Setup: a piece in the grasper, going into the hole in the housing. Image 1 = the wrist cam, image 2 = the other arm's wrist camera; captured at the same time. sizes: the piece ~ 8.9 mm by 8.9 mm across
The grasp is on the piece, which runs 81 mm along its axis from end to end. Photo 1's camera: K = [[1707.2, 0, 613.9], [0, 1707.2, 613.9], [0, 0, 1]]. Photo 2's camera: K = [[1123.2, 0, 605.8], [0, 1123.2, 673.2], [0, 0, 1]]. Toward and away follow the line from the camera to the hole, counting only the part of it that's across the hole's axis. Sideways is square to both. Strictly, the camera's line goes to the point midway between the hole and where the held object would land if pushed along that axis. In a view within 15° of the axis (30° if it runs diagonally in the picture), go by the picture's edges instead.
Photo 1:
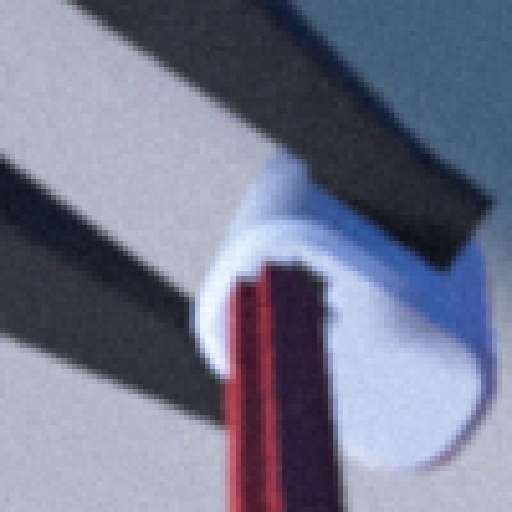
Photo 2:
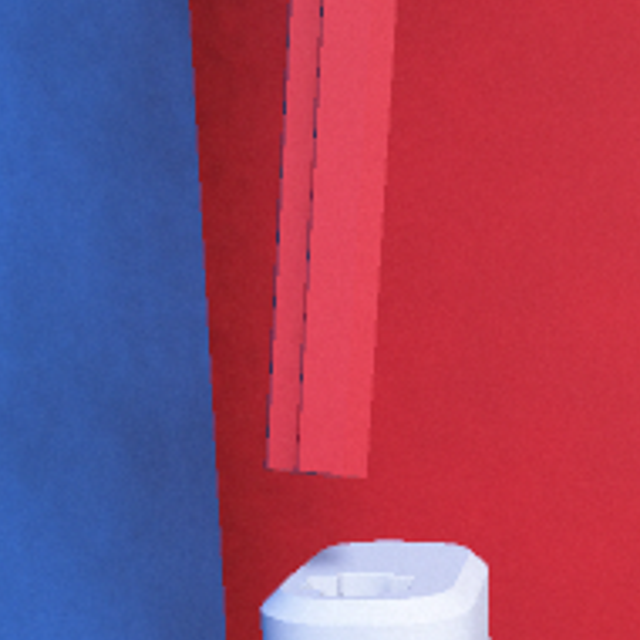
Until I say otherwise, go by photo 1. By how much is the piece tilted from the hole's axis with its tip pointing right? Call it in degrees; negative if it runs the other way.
-8
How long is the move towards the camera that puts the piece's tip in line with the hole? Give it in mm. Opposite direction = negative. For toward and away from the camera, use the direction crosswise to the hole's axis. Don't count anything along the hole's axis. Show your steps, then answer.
Photo 1: tip at [274, 302], hole at [292, 309]
Photo 2: tip at [315, 473], hole at [357, 583]
Let g be the gap along the axis, d the offset away from photo 1's camera, and s the offset to the right in photo 1
s ≈ -1.9 mm
In photo 1 it looks -0.2 mm out along the axis: 0.29 g + 0.96 d + 0.02 s = -0.2
In photo 2 it looks 10.3 mm out along the axis: 0.98 g + 0.02 d + 0.22 s = 10.3
Solving: g = 11.0 mm, d = -3.5 mm
Answer: -3.5
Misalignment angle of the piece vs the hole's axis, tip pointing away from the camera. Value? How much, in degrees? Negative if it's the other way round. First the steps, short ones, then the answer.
If it were straight, the piece would be seen about 17° from end-on
It's seen about 25° from end-on
Its tail end leans 25 - 17 = 8° farther from the camera, so its tip points closer to the camera
Answer: -8
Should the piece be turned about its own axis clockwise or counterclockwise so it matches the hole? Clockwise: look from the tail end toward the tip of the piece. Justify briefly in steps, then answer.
Across its tip, its midline runs from [230, 292] to [317, 312]
Matched to the hole, that would run from [235, 280] to [312, 323]
So it's rolled about 18° counterclockwise
Answer: Clockwise
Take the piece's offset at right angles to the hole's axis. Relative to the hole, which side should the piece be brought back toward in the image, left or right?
Right
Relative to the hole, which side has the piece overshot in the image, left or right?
Left
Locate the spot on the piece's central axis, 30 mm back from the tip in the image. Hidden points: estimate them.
[283, 449]
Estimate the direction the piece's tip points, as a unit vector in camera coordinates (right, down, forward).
[-0.19, -0.58, 0.80]
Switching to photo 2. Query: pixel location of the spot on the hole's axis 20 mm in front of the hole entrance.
[346, 373]
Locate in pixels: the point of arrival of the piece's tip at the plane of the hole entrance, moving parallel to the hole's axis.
[322, 589]
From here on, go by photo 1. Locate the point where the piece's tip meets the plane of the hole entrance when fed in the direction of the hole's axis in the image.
[283, 273]
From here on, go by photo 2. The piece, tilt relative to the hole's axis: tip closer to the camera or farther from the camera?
Closer
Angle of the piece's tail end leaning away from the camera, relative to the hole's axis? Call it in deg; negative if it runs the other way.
9
